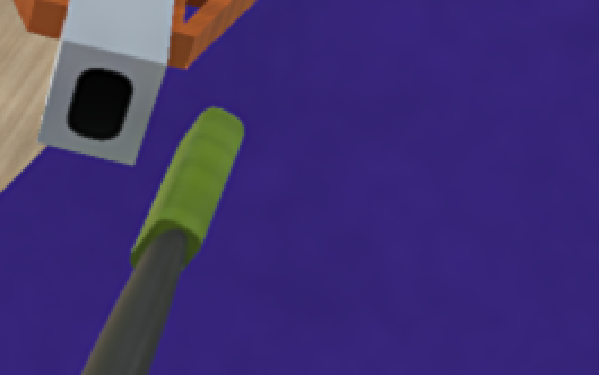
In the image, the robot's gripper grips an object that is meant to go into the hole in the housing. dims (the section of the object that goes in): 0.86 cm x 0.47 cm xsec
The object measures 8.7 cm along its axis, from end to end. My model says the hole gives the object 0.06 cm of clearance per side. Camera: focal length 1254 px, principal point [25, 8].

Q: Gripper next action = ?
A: Swing the object's tail end 13 degrees right, pivoting on its tip. Roll it 12 degrees counterclockwise, as seen from its tail end. Shift the object 1.17 cm left and 0.16 cm to the near side. Then slide it straight in.

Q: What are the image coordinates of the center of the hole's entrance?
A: [99, 104]

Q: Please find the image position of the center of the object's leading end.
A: [211, 138]

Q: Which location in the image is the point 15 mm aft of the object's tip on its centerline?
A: [169, 240]

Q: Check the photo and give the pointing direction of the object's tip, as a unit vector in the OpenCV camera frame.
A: [0.37, -0.56, 0.74]

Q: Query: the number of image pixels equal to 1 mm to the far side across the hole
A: 7.3

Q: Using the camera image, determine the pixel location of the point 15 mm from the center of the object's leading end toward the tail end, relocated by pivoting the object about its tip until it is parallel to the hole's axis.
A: [205, 248]
